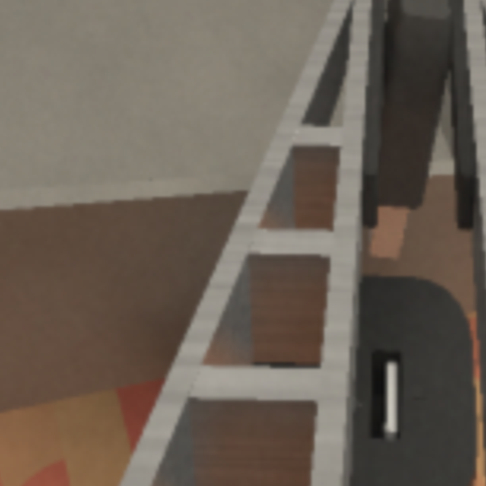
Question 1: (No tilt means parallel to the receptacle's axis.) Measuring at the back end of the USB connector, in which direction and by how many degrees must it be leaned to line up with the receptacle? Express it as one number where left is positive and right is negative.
+6°

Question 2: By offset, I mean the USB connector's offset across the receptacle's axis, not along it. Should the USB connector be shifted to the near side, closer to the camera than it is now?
Yes
